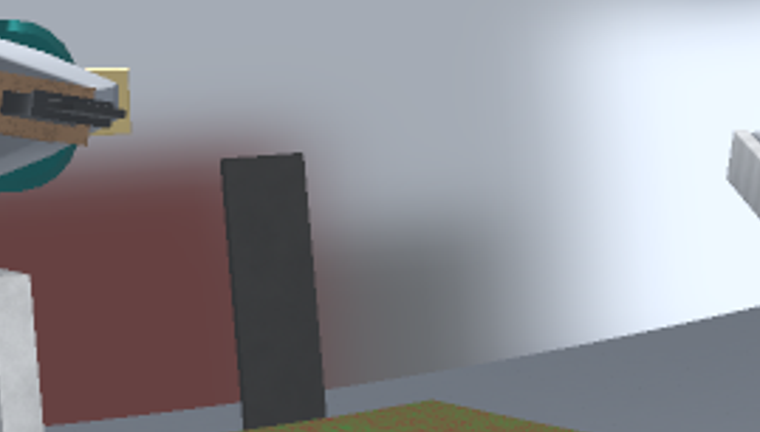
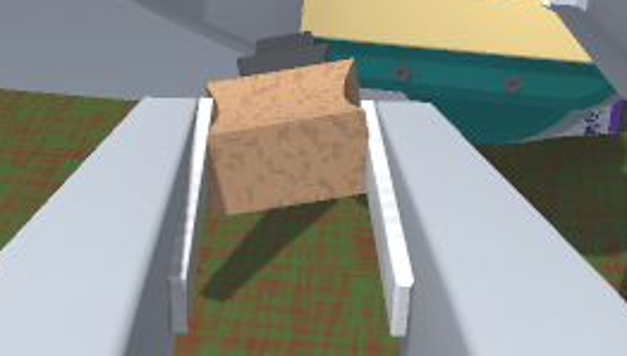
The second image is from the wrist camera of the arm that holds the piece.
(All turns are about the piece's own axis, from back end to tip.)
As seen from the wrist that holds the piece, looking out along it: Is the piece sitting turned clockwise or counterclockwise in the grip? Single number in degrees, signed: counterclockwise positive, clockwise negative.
11

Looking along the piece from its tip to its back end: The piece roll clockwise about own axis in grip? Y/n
yes

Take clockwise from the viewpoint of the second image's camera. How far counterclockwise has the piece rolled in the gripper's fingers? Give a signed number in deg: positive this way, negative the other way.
11
